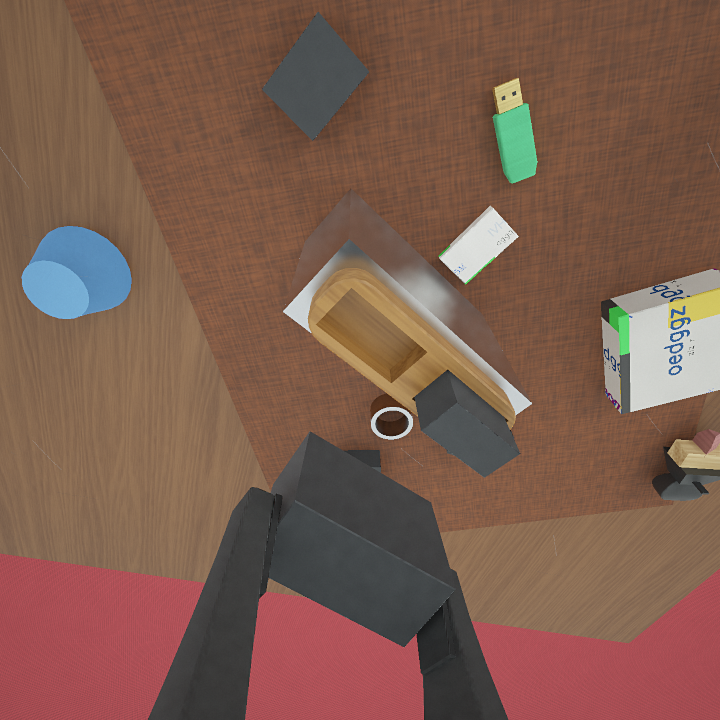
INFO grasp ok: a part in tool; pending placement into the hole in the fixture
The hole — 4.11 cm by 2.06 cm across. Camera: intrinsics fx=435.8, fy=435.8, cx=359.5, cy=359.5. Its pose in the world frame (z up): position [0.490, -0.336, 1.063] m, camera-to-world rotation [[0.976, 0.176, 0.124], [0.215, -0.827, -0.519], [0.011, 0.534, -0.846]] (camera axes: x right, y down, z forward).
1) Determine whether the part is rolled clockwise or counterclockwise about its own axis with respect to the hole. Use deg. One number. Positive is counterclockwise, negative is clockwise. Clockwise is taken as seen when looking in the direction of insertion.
9
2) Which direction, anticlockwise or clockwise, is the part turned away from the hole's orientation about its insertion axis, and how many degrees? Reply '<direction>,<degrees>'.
anticlockwise,9
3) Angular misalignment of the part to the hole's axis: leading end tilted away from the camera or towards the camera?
away
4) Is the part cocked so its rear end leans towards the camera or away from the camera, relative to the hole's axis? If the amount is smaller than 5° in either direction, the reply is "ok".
towards
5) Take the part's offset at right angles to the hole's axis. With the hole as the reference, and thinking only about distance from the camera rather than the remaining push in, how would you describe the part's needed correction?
Closer to the camera
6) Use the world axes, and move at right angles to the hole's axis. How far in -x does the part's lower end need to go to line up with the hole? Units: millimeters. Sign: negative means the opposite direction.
-5
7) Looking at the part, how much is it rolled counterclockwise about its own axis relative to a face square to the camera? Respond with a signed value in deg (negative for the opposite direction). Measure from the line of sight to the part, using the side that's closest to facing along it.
-33
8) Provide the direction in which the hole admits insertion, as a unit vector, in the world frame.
[0.00, 0.00, -1.00]
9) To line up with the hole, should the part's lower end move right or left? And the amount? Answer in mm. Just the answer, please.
8 mm right
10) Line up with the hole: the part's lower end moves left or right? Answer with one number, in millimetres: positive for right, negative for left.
8
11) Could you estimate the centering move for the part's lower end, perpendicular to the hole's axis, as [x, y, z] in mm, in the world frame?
[5.4, 11.4, 0.0]
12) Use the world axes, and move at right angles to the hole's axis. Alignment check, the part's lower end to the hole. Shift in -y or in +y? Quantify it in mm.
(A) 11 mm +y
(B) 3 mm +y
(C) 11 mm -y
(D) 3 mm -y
A
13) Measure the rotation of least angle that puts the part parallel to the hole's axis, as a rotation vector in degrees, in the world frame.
[16, 3, 0]
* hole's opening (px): (372, 338)
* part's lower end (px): (353, 492)
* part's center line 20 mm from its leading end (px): (352, 542)
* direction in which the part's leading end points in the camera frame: [-0.01, -0.28, 0.96]
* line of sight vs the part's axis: 33°
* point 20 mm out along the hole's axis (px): (374, 366)
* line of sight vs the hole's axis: 30°
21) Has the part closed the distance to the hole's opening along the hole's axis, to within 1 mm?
no
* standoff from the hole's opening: 68 mm
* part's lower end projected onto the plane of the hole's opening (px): (353, 360)
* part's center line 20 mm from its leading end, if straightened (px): (352, 560)
